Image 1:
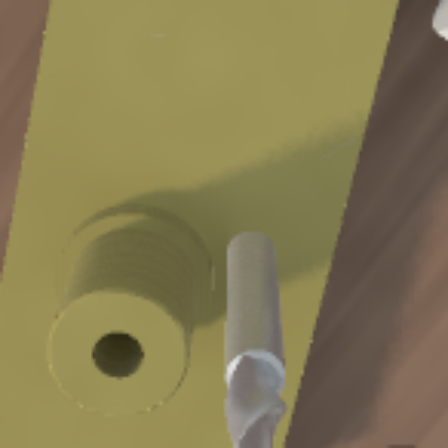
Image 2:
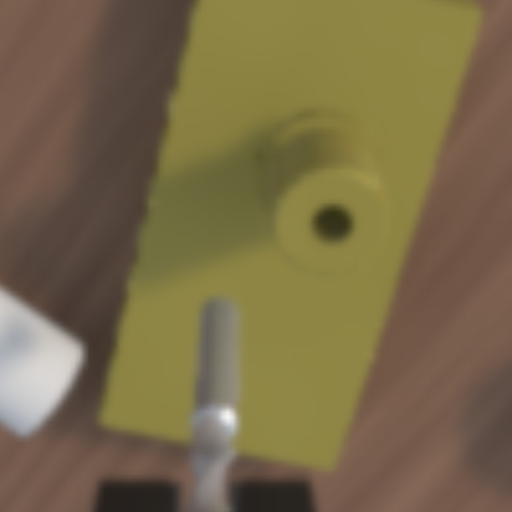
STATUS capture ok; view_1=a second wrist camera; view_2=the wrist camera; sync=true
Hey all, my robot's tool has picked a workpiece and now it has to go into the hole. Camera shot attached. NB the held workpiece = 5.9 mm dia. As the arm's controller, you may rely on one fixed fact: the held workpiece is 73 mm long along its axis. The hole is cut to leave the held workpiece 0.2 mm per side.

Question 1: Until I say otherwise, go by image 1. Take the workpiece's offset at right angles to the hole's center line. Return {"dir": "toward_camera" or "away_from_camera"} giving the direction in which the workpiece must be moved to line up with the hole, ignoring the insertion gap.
{"dir": "away_from_camera"}

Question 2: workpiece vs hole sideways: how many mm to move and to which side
14.3 mm, left

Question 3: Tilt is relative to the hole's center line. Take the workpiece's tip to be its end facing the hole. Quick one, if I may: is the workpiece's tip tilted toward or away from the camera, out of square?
Away

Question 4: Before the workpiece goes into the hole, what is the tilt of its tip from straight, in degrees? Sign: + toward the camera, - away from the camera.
-2°

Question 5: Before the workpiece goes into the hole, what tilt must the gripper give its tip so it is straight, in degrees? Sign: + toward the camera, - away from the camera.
+2°

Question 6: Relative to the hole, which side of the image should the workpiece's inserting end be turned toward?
Right

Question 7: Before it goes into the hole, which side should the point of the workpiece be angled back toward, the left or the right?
It should be angled back toward the right.
